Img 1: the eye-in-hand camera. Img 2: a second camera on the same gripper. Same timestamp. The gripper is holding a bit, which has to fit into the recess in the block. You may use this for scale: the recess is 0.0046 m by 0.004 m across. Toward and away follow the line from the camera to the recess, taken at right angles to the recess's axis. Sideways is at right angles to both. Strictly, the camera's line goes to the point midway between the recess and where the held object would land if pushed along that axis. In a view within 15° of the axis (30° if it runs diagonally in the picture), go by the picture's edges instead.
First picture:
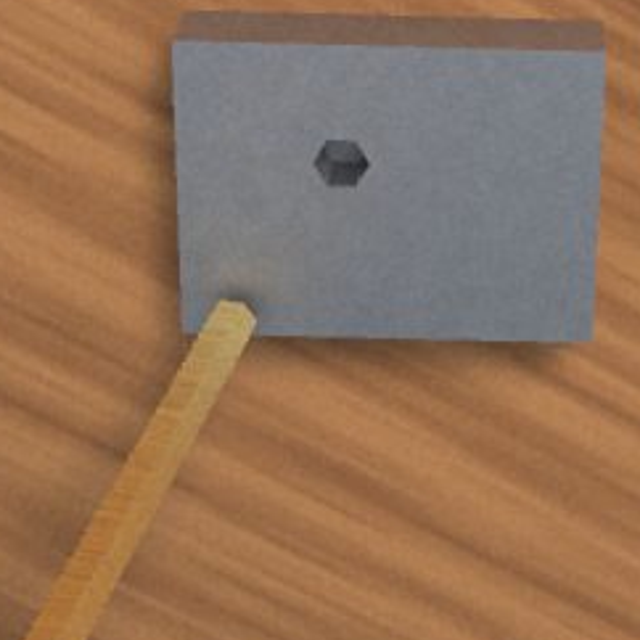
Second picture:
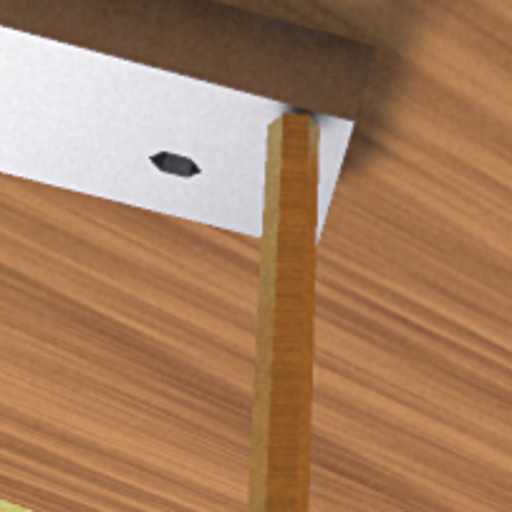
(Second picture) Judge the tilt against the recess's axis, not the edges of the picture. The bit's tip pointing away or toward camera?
away
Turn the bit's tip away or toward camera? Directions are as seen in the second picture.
toward
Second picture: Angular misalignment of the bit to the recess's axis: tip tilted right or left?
Left
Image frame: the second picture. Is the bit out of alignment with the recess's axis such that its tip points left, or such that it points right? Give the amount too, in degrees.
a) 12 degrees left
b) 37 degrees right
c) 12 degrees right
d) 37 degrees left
a
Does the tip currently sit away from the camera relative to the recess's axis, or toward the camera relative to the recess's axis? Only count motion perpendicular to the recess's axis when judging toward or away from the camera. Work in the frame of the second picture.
Toward
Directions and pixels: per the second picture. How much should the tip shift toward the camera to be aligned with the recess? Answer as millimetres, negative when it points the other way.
-14.2
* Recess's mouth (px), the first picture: [341, 163]
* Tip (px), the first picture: [234, 316]
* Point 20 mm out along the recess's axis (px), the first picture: [318, 276]
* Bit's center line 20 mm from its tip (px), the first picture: [143, 481]
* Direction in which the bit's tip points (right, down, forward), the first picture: [0.21, -0.50, 0.84]
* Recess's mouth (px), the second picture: [175, 164]
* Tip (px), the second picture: [293, 125]
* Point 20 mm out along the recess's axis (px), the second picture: [97, 380]
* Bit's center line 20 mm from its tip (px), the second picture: [285, 339]
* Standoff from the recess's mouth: 0.6 mm
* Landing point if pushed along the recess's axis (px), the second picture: [295, 118]
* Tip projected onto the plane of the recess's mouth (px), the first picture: [235, 313]
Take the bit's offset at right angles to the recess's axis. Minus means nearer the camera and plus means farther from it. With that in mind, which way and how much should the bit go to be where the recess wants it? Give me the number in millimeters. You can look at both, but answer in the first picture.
-15.4 mm
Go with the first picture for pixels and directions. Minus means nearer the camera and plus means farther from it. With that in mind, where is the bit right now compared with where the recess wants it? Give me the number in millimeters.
+15.4 mm
